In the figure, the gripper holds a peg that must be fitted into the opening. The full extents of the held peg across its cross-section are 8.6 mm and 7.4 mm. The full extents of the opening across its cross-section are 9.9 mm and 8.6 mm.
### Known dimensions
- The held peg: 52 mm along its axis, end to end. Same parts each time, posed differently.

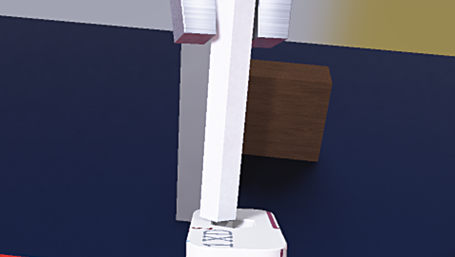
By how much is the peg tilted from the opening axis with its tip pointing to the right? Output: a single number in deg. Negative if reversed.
-3

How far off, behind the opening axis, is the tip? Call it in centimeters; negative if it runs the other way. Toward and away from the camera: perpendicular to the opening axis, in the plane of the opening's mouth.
+0.3

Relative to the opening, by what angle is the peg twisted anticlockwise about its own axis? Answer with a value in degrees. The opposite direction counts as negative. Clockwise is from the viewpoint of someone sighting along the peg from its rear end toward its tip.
-2

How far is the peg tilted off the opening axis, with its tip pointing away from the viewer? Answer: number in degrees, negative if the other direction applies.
+9
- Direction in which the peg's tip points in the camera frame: [-0.07, 0.93, 0.36]
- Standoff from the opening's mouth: 0.1 cm

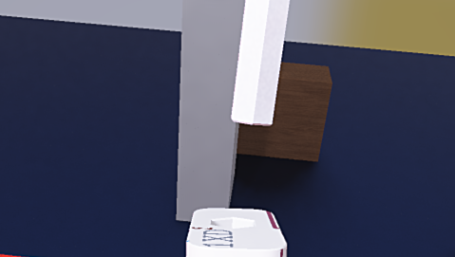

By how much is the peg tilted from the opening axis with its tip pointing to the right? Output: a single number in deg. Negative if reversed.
-5

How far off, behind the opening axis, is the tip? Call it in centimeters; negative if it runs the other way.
-0.6

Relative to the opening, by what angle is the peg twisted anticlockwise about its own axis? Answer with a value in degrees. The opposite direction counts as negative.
+1

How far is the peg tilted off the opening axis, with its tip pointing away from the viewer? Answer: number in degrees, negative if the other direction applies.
+3
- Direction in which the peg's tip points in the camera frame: [-0.11, 0.96, 0.27]
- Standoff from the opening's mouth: 2.1 cm

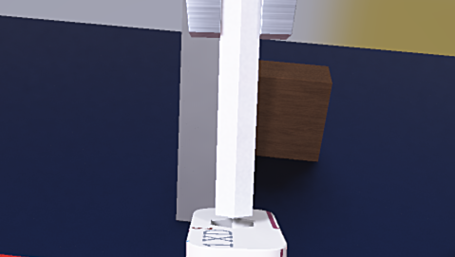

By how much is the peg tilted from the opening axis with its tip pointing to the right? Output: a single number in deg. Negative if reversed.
0

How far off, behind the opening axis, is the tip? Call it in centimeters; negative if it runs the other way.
0.0

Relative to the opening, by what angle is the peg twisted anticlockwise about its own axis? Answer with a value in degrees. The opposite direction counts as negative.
0

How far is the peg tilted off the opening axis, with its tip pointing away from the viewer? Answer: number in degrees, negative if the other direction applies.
0
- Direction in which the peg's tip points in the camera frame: [-0.03, 0.98, 0.22]
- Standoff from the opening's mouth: 0.2 cm

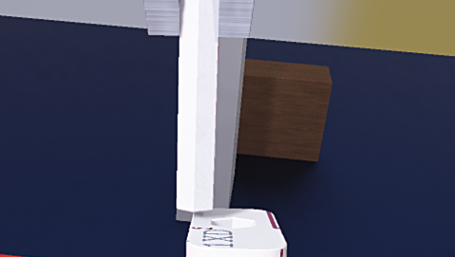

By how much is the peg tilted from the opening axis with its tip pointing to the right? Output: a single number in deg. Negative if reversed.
0

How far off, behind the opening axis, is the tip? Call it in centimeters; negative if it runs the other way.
+0.4

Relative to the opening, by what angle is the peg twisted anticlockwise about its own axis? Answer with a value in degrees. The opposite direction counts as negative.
-2

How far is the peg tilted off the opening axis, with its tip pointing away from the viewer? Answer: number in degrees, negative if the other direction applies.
+3
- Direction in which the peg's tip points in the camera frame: [-0.03, 0.96, 0.27]
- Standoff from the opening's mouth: 0.2 cm
